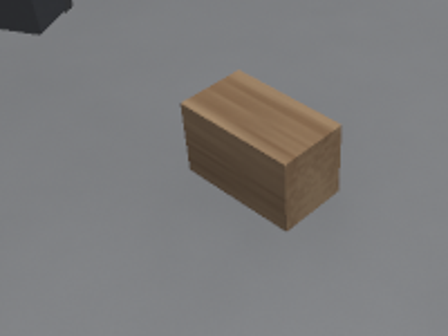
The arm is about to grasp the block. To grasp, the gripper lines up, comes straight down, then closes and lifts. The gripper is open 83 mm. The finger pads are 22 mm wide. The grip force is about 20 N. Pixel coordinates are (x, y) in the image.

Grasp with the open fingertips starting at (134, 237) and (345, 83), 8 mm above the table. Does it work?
Yes.
